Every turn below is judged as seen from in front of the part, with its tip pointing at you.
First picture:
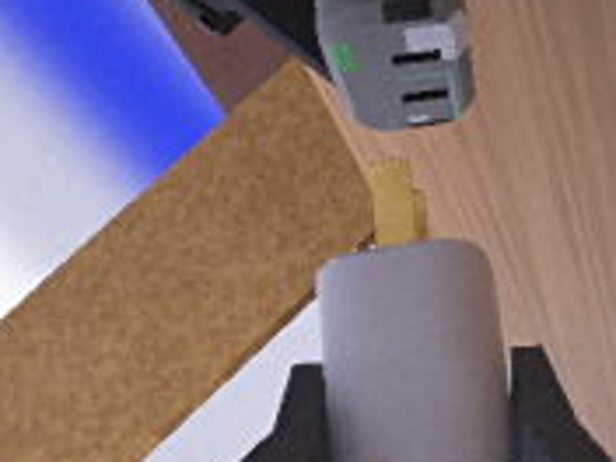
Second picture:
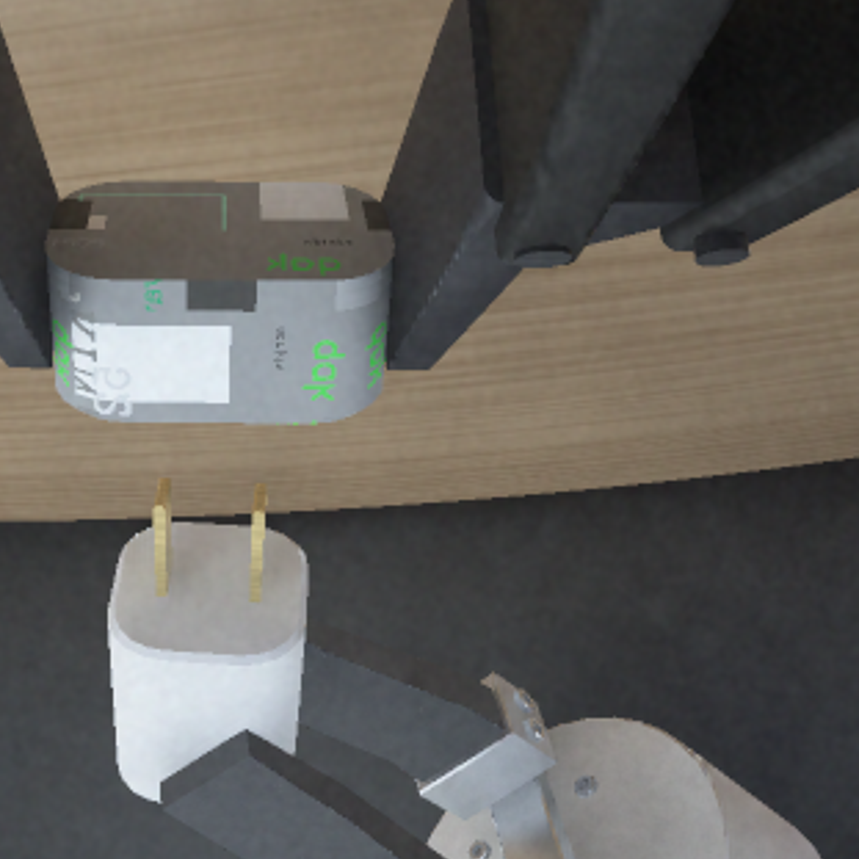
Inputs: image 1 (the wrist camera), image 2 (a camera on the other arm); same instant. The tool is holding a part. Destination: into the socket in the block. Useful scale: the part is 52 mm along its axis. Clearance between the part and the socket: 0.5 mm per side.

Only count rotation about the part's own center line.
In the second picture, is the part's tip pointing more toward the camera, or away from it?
Toward
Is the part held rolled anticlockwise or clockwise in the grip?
Clockwise
